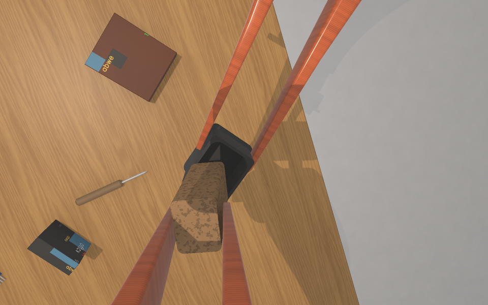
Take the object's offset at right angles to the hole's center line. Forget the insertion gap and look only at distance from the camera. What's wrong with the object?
Too far from the camera.

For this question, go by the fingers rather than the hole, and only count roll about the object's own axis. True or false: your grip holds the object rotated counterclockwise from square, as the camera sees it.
True

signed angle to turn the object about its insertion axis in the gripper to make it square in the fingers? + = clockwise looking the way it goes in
+5.2°

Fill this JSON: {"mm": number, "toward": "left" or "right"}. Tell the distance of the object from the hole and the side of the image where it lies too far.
{"mm": 3.4, "toward": "left"}

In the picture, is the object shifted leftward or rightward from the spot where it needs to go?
It's shifted leftward.

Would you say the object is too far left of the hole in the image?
Yes

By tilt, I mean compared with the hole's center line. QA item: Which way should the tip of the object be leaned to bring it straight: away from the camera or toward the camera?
The tip should be leaned 2.4° away from the camera.

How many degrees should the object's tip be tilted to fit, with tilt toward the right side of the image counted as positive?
-5.0°

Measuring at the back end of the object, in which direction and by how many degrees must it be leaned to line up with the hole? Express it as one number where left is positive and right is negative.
-5.0°

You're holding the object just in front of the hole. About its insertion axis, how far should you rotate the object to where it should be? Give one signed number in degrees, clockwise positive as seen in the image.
+40.6°
